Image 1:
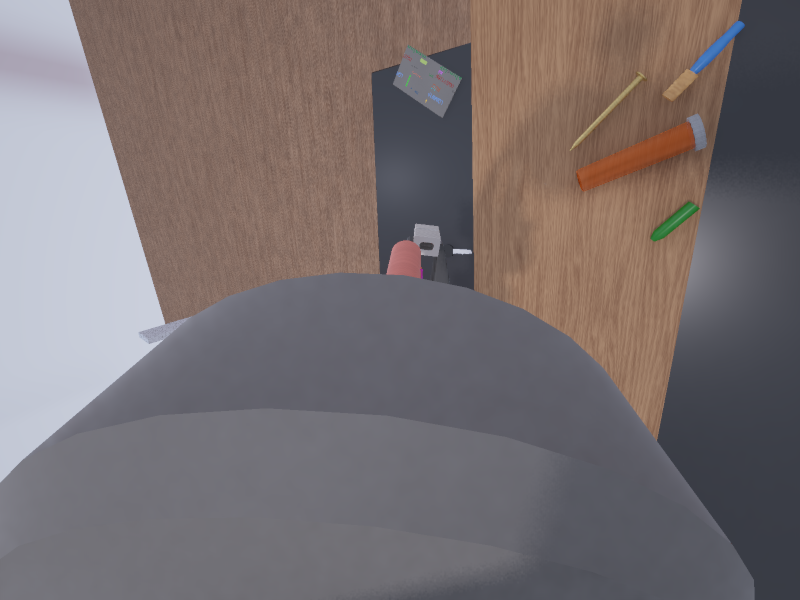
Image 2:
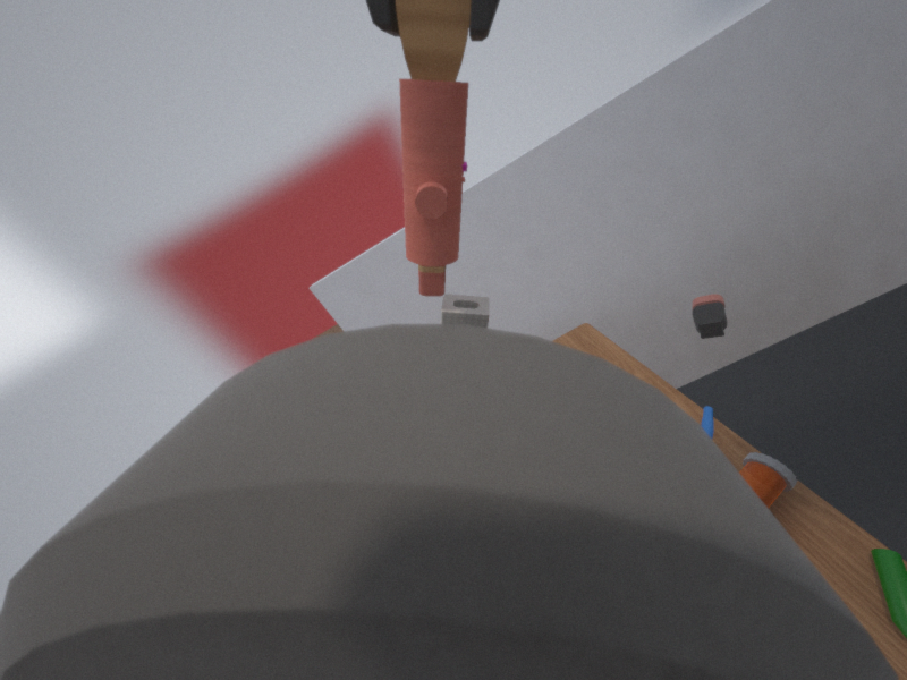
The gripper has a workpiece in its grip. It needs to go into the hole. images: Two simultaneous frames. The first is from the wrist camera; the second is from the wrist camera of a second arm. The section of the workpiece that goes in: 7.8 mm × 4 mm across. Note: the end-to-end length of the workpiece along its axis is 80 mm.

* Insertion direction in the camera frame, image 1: [0.06, -0.51, 0.86]
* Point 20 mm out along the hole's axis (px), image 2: x=471, y=239
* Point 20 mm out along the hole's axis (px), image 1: x=427, y=261
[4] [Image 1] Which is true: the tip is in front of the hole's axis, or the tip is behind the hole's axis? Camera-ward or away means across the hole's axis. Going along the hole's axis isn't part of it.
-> In front
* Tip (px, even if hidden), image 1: x=407, y=244
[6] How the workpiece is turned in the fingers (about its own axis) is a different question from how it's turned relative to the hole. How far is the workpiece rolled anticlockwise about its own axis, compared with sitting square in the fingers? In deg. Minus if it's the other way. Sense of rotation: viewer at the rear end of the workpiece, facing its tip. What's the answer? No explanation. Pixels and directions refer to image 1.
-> +5
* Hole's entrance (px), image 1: x=426, y=246
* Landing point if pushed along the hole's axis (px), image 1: x=407, y=243
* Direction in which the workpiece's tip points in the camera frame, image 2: [-0.05, 0.80, 0.60]
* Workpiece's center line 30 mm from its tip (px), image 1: x=404, y=268
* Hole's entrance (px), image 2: x=465, y=304
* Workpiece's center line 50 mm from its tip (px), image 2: x=434, y=87
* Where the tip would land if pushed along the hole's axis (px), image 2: x=431, y=300
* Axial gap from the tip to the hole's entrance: 0.3 cm
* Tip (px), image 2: x=431, y=293
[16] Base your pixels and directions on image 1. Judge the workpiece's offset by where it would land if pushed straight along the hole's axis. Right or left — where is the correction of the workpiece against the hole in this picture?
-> Right
